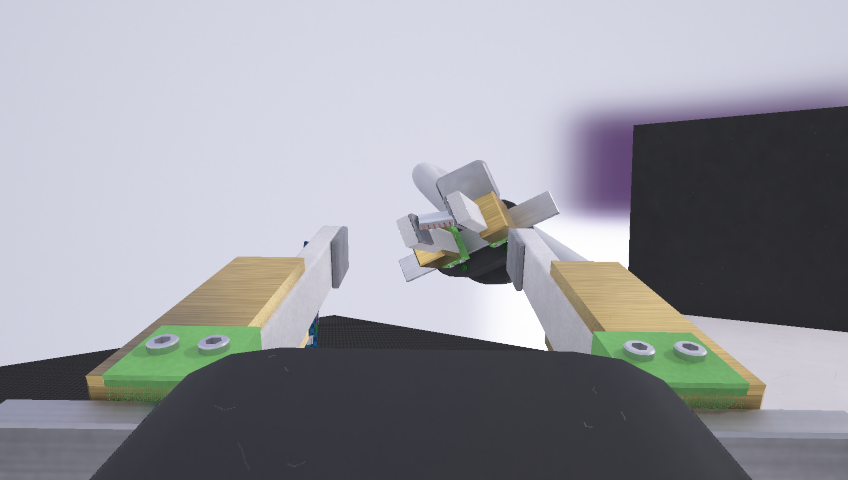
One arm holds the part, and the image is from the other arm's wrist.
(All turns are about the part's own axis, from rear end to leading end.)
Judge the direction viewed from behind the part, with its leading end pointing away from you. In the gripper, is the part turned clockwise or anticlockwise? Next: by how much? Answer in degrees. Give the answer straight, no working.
anticlockwise, 20.2°
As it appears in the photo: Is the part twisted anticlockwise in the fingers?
no
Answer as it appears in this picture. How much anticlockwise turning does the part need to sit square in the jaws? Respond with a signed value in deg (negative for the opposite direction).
+20.2
